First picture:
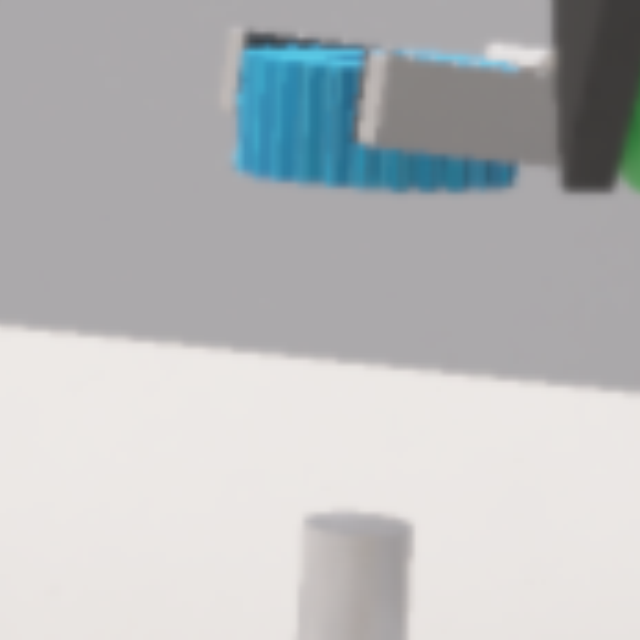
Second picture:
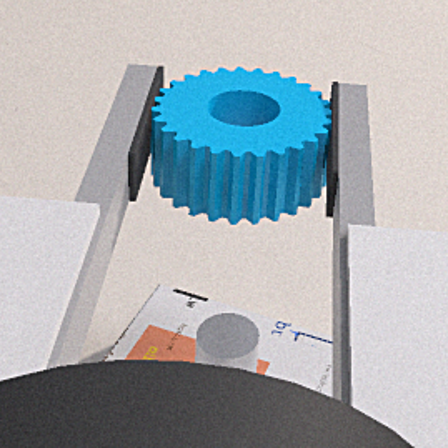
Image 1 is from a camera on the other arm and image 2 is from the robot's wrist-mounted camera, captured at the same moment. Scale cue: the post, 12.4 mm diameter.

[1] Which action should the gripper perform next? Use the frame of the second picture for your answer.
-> It's lined up and straight, so guide it straight on.
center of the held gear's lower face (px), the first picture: [375, 175]
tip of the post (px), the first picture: [358, 523]
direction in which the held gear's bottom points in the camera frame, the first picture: [-0.05, 1.00, 0.03]
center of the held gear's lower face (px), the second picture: [239, 171]
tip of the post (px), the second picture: [228, 335]
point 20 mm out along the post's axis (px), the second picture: [233, 254]
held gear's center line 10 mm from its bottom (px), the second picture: [243, 122]
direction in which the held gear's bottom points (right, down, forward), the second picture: [-0.10, 0.90, 0.42]
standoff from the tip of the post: 38.6 mm
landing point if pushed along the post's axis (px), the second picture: [228, 335]
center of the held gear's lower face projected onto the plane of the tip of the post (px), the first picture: [357, 523]
